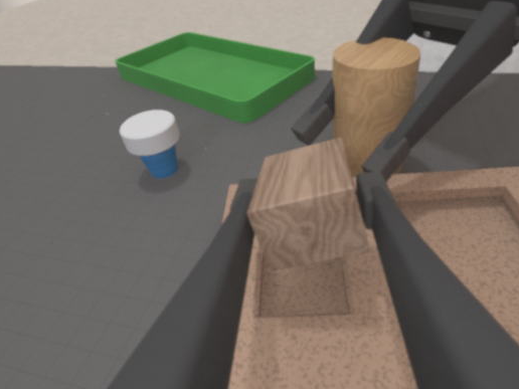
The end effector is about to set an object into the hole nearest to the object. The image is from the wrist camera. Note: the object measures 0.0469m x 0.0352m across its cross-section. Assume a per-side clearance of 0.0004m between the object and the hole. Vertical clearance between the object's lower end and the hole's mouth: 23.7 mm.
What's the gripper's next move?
Swing the object's top 12.5° right and 15.2° towards the camera, pivoting on its bottom. Shift the object 8 mm left. Then guide it straight in.
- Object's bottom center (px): (318, 224)
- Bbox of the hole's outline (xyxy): [257, 219, 349, 313]
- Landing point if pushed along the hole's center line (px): (319, 260)
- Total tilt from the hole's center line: 19.6°
